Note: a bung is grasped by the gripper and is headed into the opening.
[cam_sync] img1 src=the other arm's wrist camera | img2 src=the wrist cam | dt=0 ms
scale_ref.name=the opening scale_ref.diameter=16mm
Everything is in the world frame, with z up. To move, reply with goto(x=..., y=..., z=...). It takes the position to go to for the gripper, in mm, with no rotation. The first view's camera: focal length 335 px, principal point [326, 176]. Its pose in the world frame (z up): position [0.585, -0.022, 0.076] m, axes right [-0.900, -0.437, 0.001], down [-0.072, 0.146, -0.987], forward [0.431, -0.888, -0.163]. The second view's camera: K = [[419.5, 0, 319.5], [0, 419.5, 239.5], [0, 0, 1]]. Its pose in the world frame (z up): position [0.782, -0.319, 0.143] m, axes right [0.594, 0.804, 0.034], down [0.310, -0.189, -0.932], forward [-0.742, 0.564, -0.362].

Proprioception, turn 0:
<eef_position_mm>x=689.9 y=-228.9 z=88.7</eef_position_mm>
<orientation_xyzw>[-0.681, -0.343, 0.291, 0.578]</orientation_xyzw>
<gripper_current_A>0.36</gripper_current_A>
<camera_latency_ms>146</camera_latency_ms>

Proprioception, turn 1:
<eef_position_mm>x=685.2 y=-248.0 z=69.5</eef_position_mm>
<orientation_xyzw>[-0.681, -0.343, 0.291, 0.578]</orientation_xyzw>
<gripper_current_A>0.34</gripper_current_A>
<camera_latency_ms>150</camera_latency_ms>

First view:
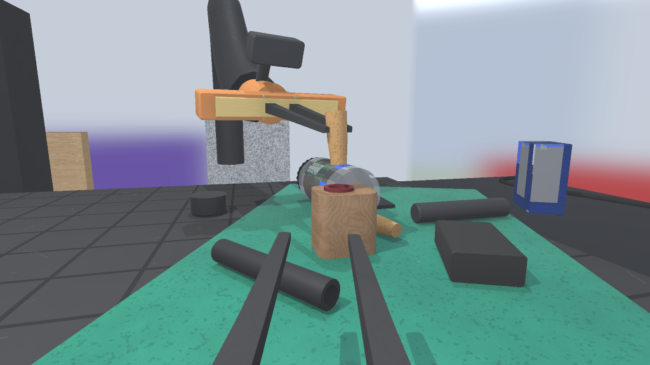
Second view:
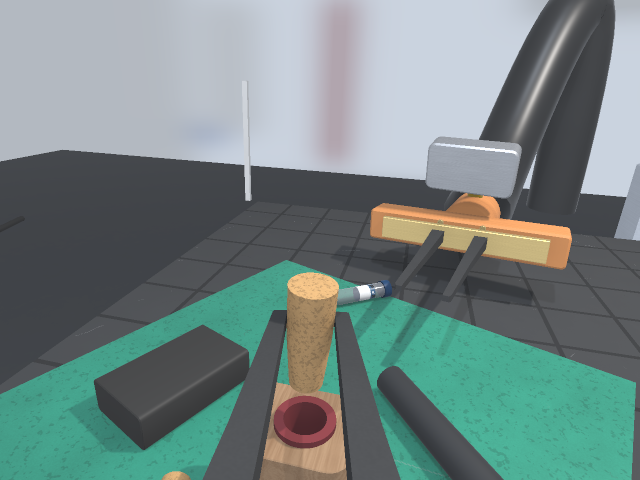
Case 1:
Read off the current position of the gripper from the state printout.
x=685.2 y=-248.0 z=69.5

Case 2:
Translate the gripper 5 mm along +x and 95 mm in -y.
goto(x=690.2, y=-343.0, z=69.5)

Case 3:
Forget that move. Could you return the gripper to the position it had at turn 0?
goto(x=689.9, y=-228.9, z=88.7)
